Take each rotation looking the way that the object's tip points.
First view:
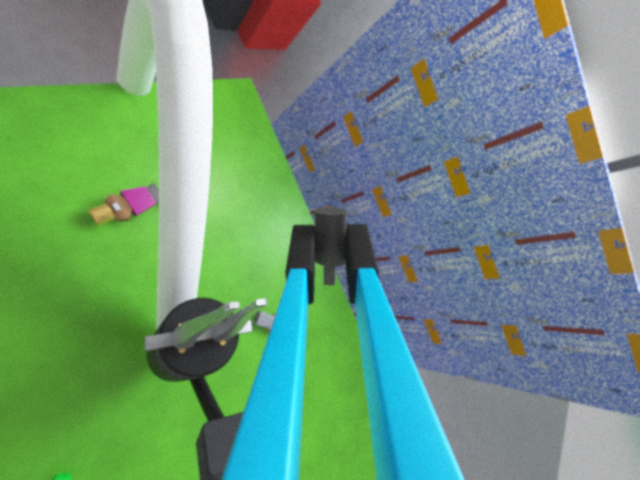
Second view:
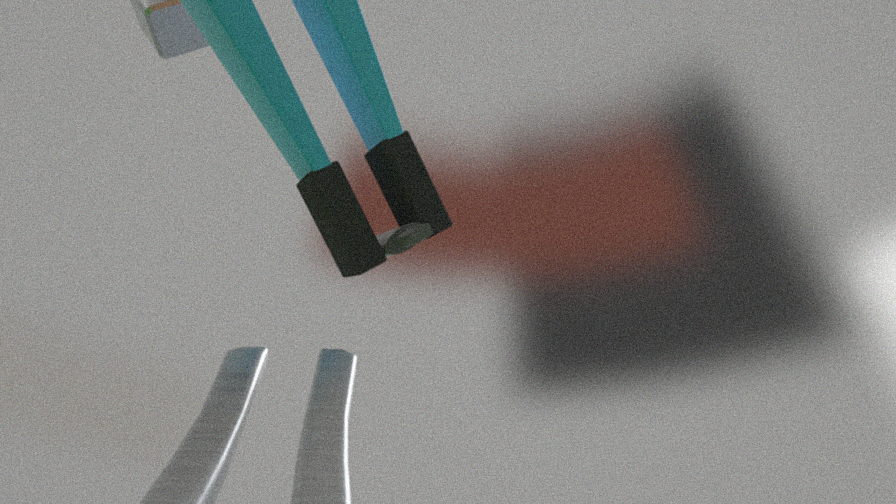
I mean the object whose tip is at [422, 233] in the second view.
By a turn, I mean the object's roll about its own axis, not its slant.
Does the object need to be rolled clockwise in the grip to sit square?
No
